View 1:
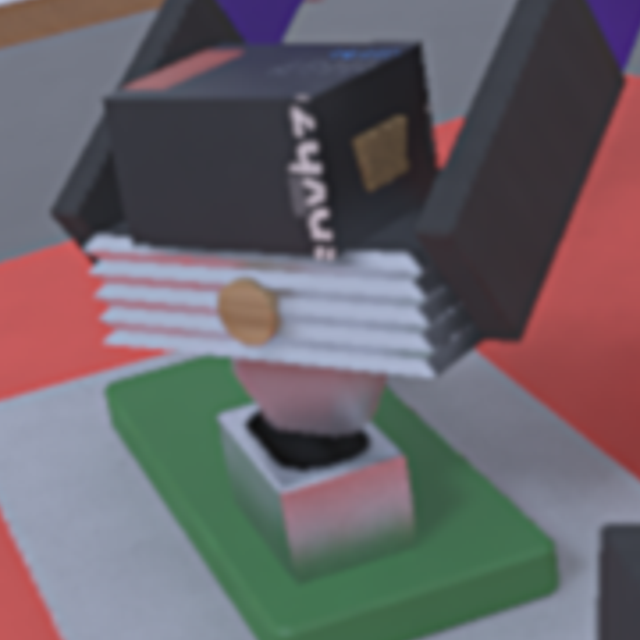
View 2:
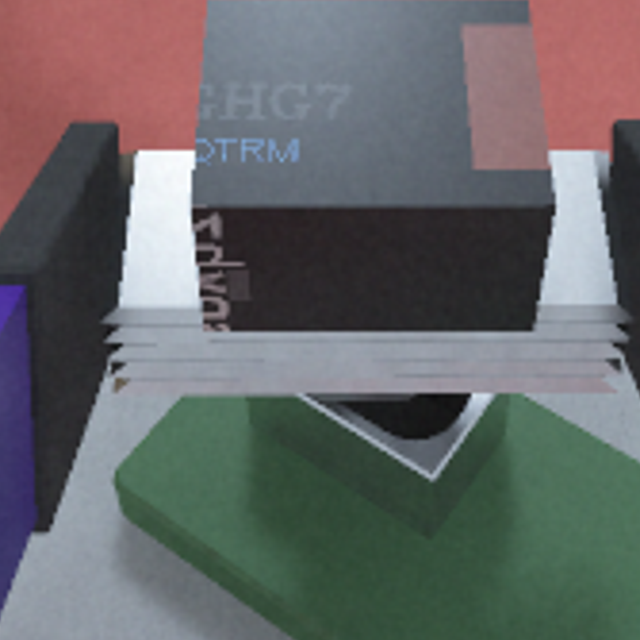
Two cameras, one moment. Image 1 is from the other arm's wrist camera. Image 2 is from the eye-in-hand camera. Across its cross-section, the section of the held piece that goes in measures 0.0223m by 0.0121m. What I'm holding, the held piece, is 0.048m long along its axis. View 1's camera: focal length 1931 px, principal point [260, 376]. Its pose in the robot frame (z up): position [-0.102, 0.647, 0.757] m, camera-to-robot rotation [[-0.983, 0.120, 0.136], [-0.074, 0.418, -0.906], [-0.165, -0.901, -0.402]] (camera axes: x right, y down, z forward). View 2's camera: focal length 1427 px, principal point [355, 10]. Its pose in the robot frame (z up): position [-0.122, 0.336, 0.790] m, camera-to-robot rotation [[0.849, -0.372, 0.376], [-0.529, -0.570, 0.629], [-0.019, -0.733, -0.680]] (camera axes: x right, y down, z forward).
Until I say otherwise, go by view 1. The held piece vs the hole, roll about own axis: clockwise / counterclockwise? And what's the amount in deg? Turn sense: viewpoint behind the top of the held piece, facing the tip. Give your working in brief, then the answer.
Across its tip, its midline runs from [277, 413] to [366, 424]
Matched to the hole, that would run from [303, 402] to [340, 437]
So it's rolled about 36° counterclockwise
Answer: 36° counterclockwise

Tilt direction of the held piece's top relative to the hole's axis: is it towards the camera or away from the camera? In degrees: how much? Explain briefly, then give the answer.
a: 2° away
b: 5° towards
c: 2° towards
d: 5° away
If it were straight, the held piece would be seen about 65° from end-on
It's seen about 67° from end-on
Its top leans 67 - 65 = 2° away from the camera, so its tip points towards the camera
Answer: a

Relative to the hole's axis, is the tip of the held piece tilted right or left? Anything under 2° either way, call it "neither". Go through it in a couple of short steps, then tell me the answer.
Tip at [321, 419]
30 mm back along its center line: [284, 204]
If it were straight, that would be at [285, 207]
The difference has a component of 0.2 px right
At about 7.88 px/mm, that's 0.2 / 7.88 = 0.0 mm
Its top leans asin(0.0 / 30) = 0° that way
Answer: neither
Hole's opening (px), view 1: [306, 432]
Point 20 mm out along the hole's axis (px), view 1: [282, 294]
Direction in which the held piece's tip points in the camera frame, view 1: [0.17, 0.92, 0.36]
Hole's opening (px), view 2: [375, 364]
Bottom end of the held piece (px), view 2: [363, 370]
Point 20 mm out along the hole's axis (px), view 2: [374, 258]
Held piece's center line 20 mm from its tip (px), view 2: [365, 269]
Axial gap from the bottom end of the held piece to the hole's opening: 1.4 mm
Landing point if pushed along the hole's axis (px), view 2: [363, 376]
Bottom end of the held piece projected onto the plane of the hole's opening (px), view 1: [322, 428]

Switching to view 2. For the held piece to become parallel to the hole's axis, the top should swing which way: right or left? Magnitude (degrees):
2° left
